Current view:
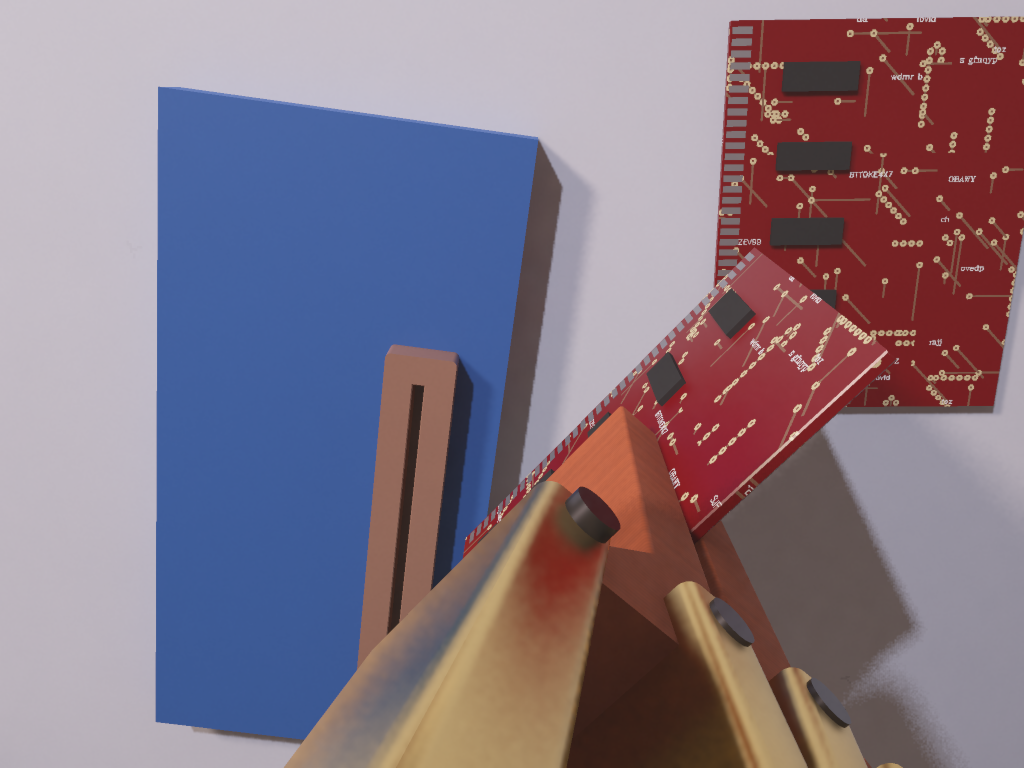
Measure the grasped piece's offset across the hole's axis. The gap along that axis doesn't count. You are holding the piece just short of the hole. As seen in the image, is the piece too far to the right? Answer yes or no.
Yes
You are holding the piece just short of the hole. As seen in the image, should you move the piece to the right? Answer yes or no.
No
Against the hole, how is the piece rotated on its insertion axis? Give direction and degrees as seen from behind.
Clockwise 34°
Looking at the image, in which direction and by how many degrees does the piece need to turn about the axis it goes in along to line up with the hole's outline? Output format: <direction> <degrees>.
counterclockwise 34
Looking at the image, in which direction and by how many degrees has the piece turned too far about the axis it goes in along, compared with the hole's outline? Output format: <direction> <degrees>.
clockwise 34
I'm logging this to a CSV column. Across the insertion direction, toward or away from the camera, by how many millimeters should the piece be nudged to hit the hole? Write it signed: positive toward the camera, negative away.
-40.1
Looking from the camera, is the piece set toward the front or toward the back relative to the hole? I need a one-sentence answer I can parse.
It is set toward the front.
